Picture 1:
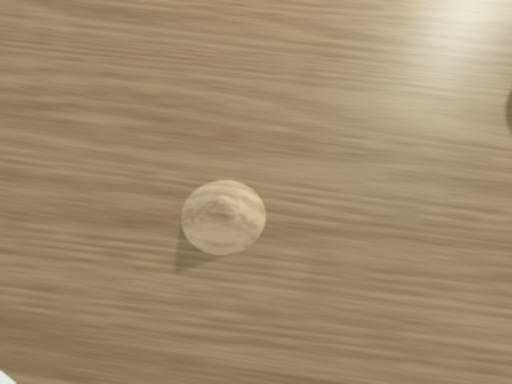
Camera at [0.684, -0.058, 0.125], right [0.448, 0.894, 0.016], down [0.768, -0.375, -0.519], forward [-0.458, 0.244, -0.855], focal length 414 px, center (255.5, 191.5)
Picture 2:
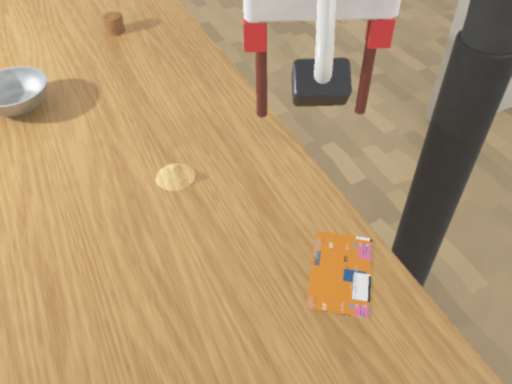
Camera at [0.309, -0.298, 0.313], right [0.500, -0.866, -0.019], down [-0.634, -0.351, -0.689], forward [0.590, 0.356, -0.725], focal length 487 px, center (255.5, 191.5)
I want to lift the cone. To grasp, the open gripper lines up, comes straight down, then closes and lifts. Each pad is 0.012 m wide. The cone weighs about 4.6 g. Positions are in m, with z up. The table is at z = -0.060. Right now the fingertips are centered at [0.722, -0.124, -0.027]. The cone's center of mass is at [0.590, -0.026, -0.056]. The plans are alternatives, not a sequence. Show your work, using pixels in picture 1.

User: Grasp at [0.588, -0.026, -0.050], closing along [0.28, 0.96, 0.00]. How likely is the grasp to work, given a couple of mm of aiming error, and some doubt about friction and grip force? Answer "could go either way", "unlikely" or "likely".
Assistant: Open fingertips: [117, 219] and [318, 189]
Their height above the table: 0.010 m
Way in: clear.
The fingers overlap it by 0.006 m from their tips.
They meet a corner or a slope.
That's too steep for friction to hold.
Answer: unlikely

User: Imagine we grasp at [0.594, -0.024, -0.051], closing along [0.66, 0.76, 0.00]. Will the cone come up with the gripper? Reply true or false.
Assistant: Open fingertips: [133, 189] and [329, 235]
Their height above the table: 0.009 m
Way in: clear.
The fingers overlap it by 0.006 m from their tips.
They meet a corner or a slope.
That's too steep for friction to hold.
Answer: false
